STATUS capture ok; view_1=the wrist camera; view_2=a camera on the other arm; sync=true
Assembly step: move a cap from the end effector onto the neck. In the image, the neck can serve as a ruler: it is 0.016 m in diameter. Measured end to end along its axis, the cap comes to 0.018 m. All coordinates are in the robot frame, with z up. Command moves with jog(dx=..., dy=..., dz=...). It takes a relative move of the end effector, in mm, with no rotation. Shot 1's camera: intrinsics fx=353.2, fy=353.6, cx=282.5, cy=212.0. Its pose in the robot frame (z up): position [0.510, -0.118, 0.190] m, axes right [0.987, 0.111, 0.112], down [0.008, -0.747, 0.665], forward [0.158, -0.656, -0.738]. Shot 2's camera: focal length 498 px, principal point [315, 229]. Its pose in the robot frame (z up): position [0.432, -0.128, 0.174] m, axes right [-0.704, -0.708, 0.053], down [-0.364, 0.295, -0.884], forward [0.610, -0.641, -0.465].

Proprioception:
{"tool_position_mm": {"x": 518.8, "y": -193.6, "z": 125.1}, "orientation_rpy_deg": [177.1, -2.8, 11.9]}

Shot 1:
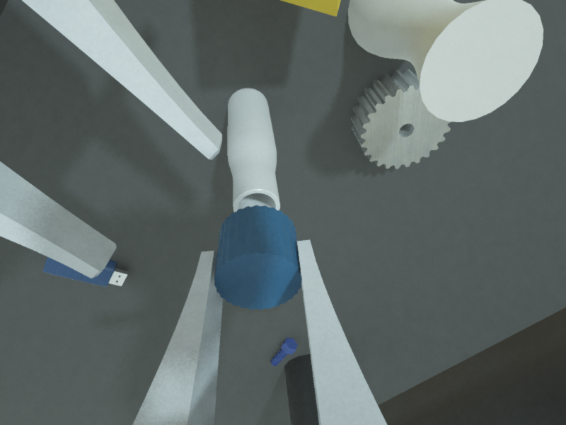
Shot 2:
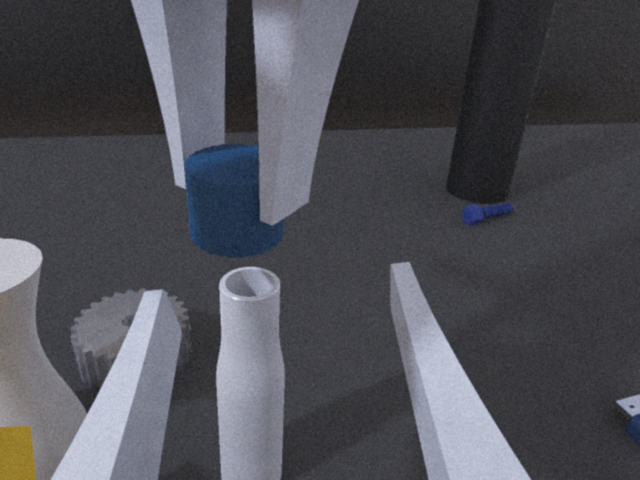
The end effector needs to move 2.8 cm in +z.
jog(dx=0.0, dy=0.0, dz=28.0)
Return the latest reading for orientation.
[177.1, -2.8, 11.9]
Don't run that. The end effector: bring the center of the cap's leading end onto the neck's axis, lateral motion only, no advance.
jog(dx=0.9, dy=-4.4, dz=0.0)
